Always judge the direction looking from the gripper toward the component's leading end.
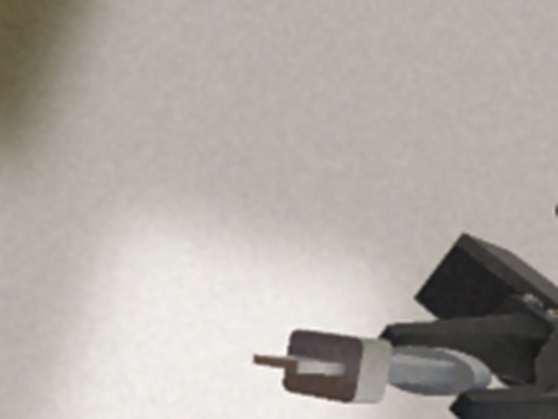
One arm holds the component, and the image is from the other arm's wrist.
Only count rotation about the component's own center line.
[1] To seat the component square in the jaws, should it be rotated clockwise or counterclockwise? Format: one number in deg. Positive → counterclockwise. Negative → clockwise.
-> 30

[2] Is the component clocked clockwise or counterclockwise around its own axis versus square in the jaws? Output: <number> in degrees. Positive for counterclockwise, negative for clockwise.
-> -30
